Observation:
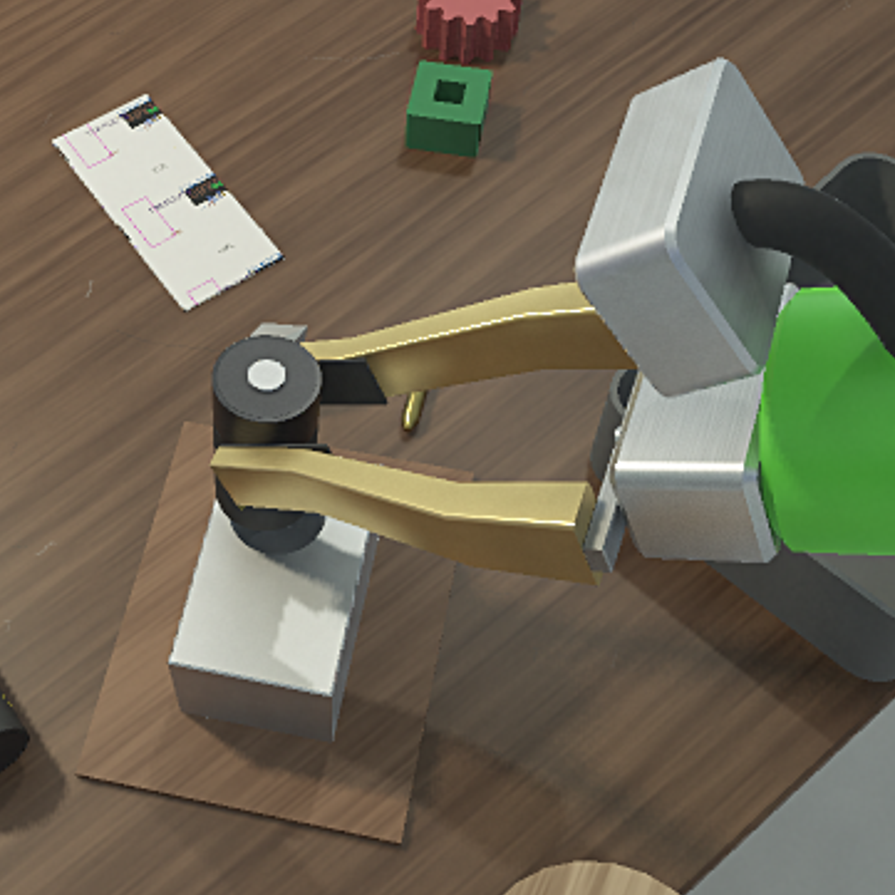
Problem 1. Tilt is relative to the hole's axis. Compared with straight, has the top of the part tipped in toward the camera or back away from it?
It has tipped 3 degrees back away from the camera.
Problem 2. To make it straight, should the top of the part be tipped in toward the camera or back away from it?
It should be tipped 3 degrees in toward the camera.
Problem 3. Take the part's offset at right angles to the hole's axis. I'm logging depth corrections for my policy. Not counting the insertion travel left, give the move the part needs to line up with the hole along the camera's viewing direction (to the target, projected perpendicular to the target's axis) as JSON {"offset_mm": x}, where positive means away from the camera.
{"offset_mm": -1.6}
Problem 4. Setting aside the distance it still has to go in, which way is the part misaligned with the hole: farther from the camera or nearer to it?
Farther
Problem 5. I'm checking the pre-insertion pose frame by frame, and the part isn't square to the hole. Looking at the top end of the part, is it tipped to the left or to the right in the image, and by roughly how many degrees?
To the right, about 4°
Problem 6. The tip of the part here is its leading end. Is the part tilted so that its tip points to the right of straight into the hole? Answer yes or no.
no
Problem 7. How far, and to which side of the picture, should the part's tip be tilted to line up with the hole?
4° to the right
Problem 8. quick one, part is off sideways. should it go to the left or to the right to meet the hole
to the right
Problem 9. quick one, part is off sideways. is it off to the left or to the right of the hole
to the left
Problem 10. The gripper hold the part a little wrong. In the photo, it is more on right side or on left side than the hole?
Left side
